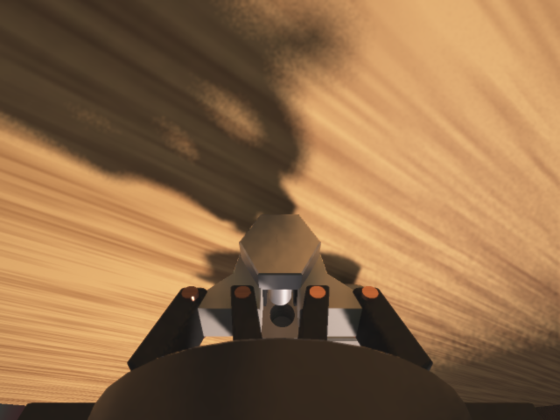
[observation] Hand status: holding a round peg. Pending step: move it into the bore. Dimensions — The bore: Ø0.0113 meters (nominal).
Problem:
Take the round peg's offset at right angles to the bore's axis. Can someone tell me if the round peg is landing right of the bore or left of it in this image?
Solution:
It's landing left of it.
